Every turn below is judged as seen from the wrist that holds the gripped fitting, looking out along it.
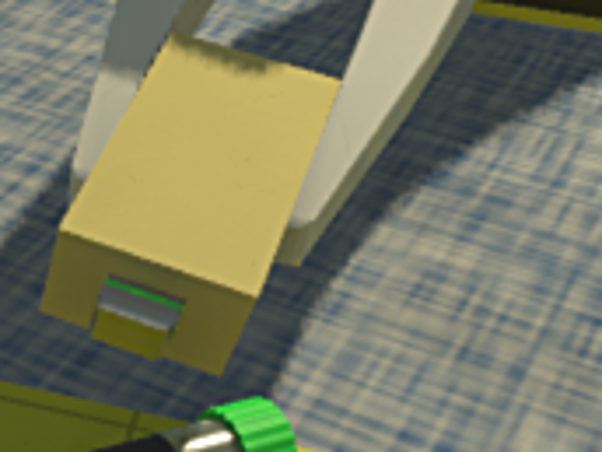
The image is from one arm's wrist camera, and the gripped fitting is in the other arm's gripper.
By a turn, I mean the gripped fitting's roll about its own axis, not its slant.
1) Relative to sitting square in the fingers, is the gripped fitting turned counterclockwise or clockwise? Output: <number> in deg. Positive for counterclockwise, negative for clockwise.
+7

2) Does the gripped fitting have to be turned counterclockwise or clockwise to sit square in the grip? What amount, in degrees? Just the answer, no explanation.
clockwise, 7 degrees
